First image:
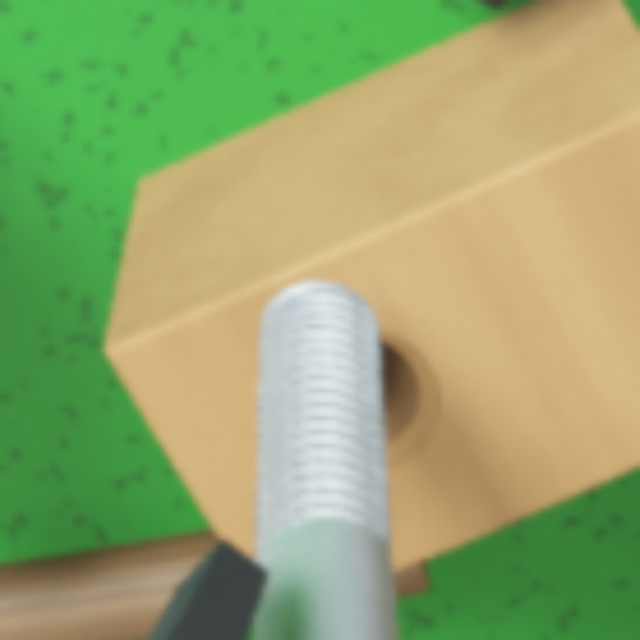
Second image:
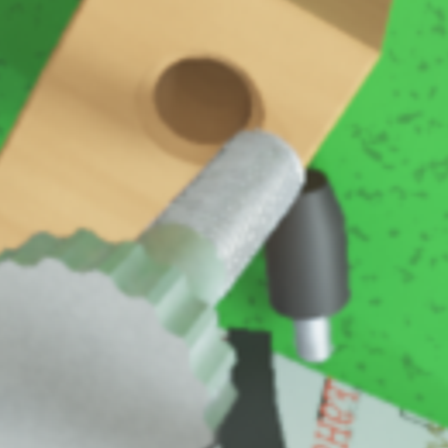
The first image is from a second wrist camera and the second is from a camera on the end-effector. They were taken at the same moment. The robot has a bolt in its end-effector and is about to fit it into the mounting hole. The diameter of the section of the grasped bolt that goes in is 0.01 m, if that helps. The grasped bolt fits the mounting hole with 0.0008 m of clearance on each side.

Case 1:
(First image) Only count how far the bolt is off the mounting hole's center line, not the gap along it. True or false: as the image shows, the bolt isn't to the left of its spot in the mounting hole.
False

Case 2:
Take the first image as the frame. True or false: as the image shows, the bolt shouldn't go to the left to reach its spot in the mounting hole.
True

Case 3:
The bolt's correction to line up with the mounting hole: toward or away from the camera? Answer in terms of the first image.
Away

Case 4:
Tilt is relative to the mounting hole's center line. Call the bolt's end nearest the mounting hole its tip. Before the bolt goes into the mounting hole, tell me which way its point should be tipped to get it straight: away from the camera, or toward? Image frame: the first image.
Away

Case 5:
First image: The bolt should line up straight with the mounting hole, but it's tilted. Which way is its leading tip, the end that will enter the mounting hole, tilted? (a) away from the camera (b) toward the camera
b
